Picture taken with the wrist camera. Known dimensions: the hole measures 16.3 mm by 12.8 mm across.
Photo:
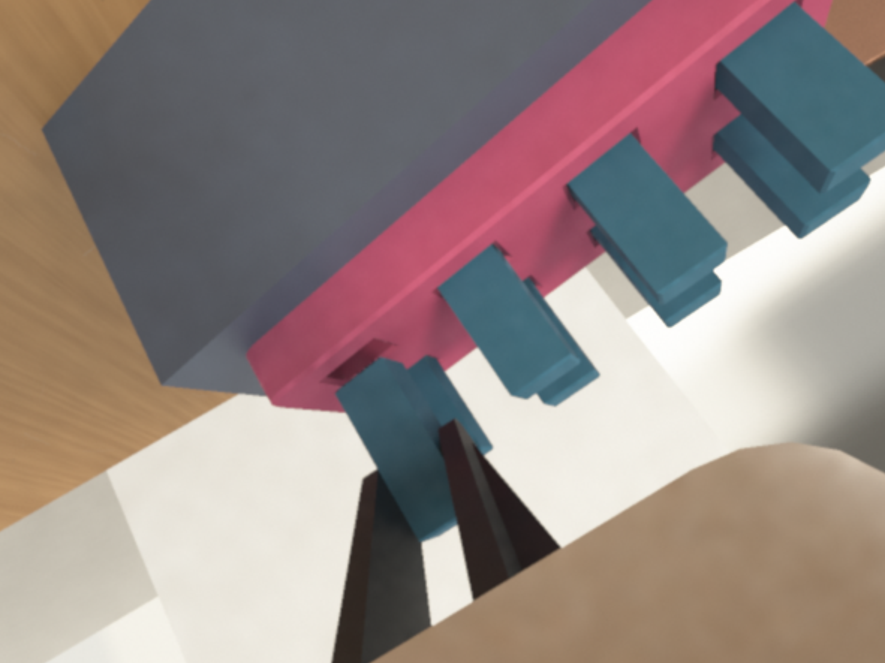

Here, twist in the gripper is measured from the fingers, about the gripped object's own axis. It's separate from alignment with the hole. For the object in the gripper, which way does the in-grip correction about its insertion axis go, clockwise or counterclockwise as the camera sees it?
clockwise

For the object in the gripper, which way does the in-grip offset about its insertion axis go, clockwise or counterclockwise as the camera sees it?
counterclockwise
